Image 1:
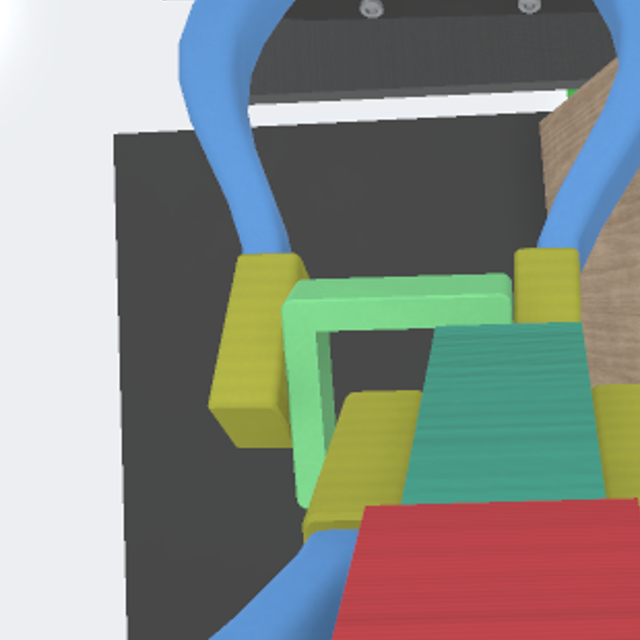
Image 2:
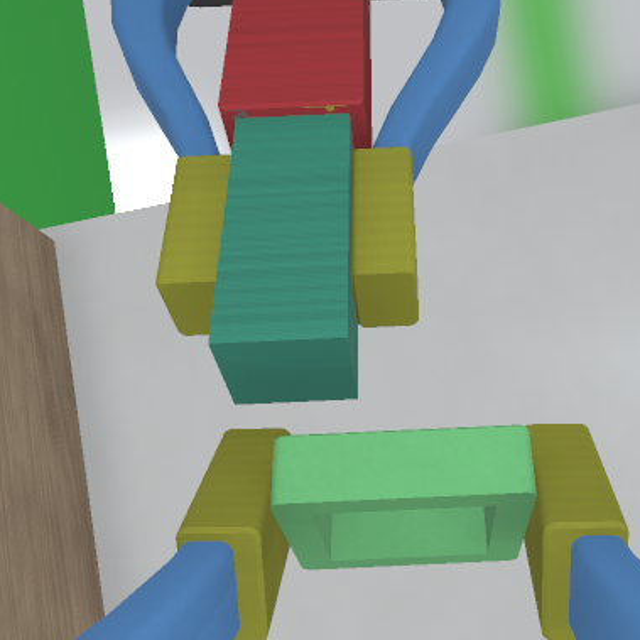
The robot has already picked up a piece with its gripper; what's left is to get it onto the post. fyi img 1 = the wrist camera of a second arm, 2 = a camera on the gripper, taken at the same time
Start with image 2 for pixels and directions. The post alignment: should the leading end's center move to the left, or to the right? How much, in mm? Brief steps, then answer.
Leading end at [405, 472], post at [287, 373]
Gap along the axis ≈ 12.0 mm
Pushed straight on, it lands at [402, 393]
Its miss has a component of 114.9 px to the right
Scale that way ≈ 7.01 px/mm
Offset = 114.9 / 7.01 = 16.4 mm
Final answer: 16.4 mm left
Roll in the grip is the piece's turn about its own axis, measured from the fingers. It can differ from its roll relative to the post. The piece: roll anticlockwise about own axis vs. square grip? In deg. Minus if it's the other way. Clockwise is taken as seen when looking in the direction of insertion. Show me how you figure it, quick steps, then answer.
Across its leading end, its midline runs from [290, 478] to [519, 467]
Square in the fingers, that would run from [290, 478] to [519, 467]
So it's rolled about 0°
Final answer: 0
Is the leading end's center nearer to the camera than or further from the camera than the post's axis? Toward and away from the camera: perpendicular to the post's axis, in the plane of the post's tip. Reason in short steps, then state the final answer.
Image 2: leading end at [405, 472], post at [287, 373]
Image 1: leading end at [401, 404], post at [511, 390]
Let g be the gap along the axis, d the offset away from image 2's camera, and s the offset to the right in image 2
s ≈ 16.4 mm
In image 2 it looks 13.0 mm out along the axis: 0.89 g + 0.46 d - 0.04 s = 13.0
In image 1 it looks -2.2 mm out along the axis: 0.46 g - 0.88 d - 0.13 s = -2.2
Solving: g = 12.0 mm, d = 6.4 mm
Final answer: Further
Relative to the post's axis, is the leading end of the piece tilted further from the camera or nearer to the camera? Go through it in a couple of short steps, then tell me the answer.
Leading end at [405, 472]
10 mm back along its center line: [407, 547]
If it were straight, that would be at [407, 546]
The difference has a component of 0.9 px further from the camera
At about 2.38 px/mm, that's 0.9 / 2.38 = 0.4 mm
Its rear end leans asin(0.4 / 10) = 2° that way, so its leading end points nearer to the camera
Final answer: Nearer
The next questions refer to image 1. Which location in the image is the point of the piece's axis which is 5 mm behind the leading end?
[405, 389]
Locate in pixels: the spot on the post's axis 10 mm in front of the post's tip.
[512, 355]
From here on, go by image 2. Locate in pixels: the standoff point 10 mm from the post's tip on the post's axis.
[283, 441]
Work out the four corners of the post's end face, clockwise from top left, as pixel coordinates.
[208, 343], [347, 337], [357, 399], [234, 404]
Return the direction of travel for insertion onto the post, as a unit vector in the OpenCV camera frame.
[-0.04, -0.80, 0.60]
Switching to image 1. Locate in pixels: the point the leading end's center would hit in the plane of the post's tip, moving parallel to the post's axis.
[391, 450]
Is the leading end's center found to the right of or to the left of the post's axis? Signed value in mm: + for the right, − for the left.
-14.2
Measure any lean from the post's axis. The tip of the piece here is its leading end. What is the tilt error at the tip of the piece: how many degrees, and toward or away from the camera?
2° toward the camera
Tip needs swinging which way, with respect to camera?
Away from the camera.
